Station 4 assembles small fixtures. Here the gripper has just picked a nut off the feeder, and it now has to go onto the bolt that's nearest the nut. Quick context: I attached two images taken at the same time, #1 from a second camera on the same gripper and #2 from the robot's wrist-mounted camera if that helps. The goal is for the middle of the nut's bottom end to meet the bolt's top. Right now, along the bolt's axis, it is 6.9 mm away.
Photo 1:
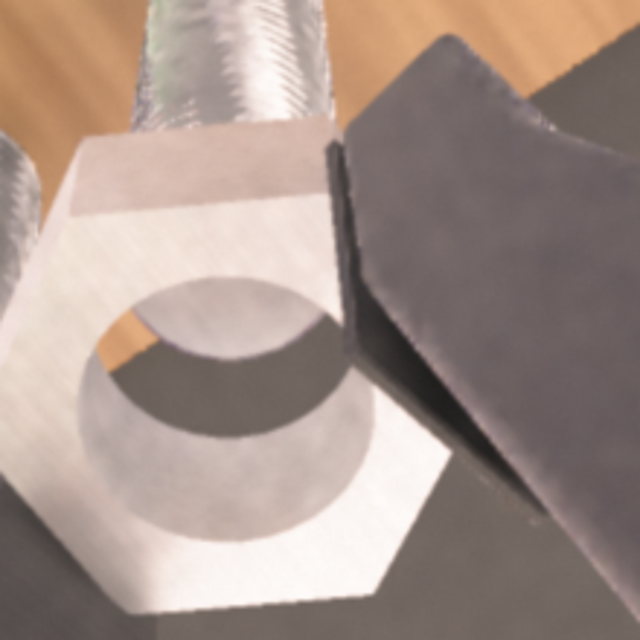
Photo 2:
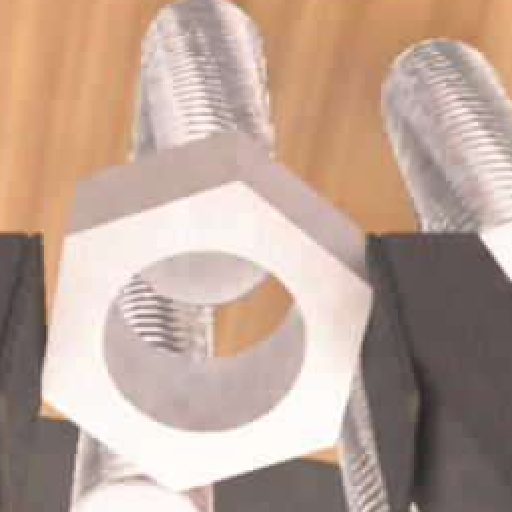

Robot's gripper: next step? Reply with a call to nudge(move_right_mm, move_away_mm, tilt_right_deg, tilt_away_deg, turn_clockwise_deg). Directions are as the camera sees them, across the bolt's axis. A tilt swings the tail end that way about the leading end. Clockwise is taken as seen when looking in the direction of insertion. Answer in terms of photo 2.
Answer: nudge(-0.1, 0.1, 0, 0, 0)

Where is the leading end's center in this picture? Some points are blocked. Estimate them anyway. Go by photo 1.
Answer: x=227, y=317

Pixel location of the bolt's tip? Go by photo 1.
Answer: x=228, y=258

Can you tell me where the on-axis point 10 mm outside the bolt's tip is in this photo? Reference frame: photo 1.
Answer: x=226, y=341

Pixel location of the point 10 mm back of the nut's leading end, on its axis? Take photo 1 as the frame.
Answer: x=226, y=411

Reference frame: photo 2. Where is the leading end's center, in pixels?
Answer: x=204, y=276

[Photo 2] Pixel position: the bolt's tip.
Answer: x=203, y=237

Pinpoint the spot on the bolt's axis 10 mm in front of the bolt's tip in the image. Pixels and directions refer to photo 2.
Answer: x=203, y=297

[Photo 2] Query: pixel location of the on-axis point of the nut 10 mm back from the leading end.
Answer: x=204, y=342

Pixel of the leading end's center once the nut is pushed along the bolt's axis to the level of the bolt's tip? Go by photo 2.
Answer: x=204, y=236

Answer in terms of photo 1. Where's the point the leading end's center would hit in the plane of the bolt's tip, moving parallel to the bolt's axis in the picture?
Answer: x=229, y=261

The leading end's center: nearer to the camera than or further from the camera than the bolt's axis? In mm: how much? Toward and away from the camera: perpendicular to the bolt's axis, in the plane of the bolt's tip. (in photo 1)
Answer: 0.2 mm further
